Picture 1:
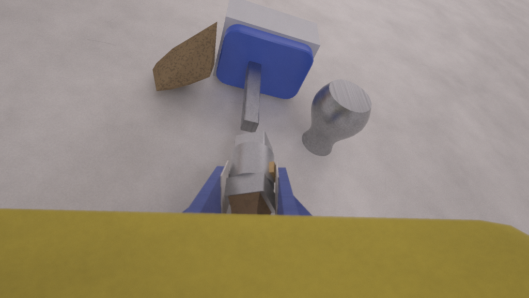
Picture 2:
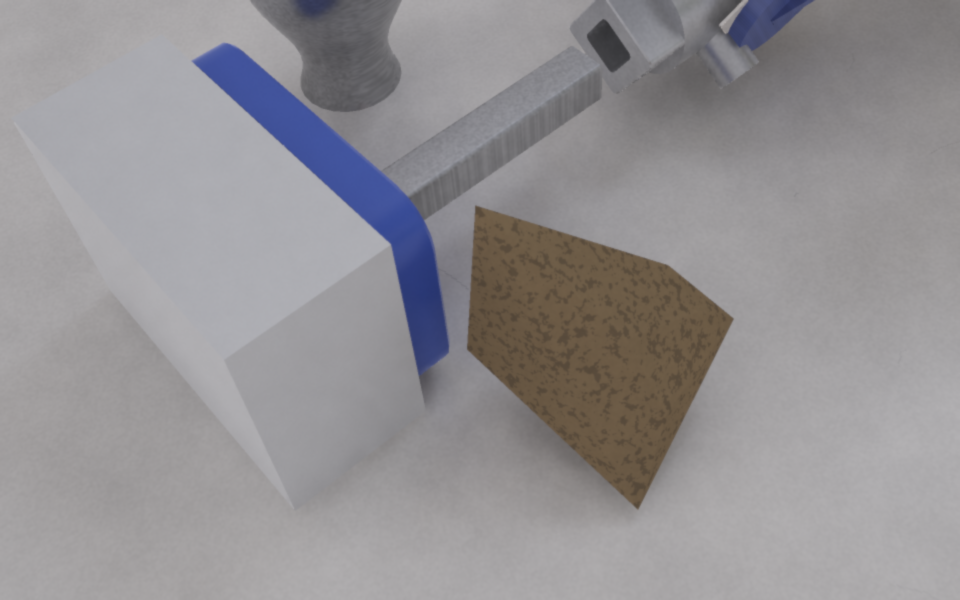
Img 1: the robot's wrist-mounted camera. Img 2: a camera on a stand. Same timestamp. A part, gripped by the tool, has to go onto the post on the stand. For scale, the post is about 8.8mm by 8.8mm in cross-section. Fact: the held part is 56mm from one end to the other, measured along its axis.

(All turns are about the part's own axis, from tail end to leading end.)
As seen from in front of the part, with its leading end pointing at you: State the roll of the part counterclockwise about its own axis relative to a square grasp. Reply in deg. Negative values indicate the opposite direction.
-17
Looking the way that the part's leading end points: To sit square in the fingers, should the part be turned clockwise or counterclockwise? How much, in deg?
17° clockwise
